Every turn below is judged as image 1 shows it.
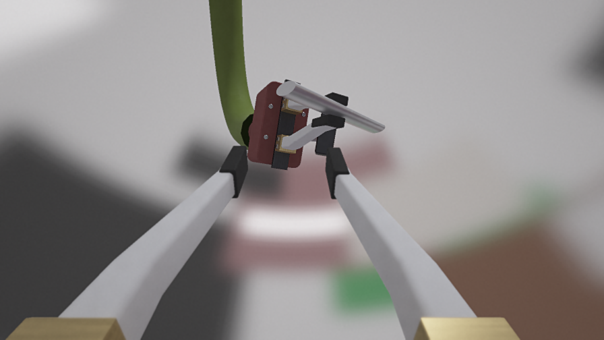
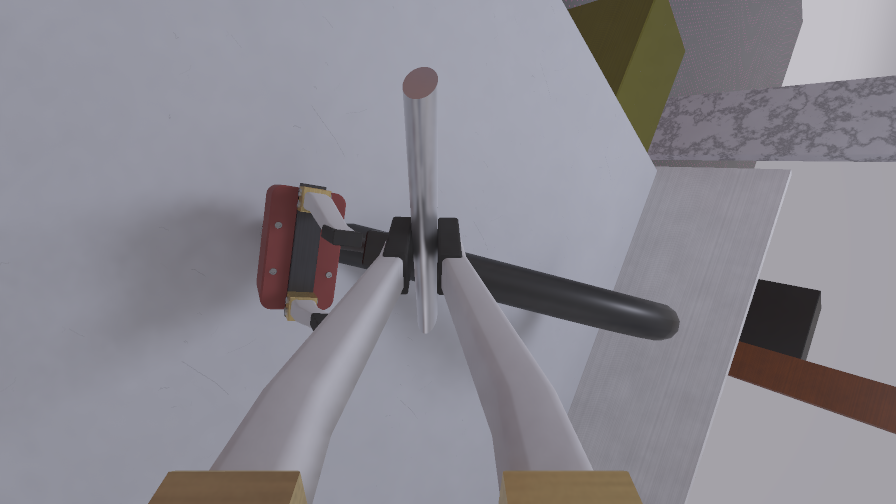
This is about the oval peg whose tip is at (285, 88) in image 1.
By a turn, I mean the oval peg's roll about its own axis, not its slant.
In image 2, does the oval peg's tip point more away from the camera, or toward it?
Away
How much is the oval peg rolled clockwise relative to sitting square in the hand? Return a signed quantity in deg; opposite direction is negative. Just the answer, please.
-6
